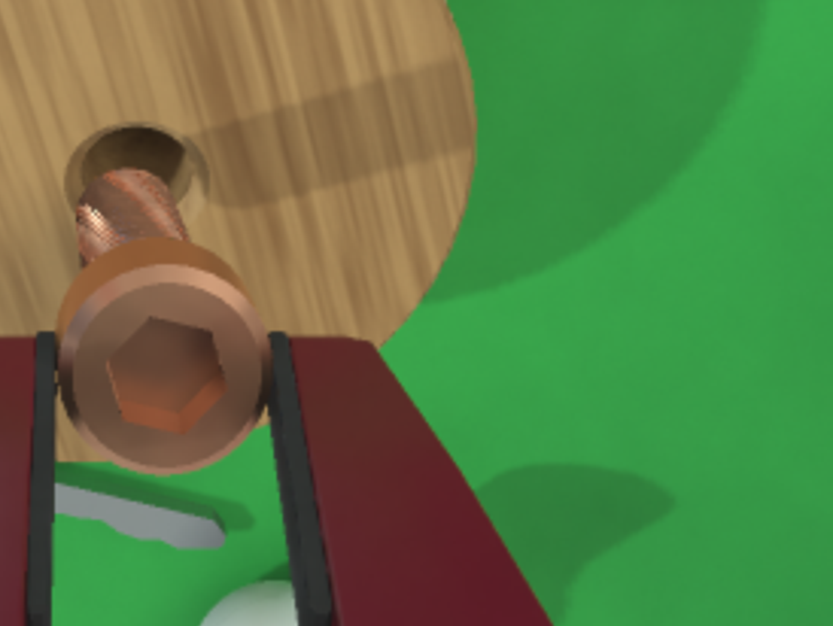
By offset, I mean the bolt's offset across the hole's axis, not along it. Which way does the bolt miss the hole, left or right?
left

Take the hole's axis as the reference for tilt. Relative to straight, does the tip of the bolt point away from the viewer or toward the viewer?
away

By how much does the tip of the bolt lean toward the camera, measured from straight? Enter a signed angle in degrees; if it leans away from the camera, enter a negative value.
-20.2°

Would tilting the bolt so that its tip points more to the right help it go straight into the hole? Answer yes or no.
yes

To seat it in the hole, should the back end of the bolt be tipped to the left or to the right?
left

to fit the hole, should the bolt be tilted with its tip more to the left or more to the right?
right
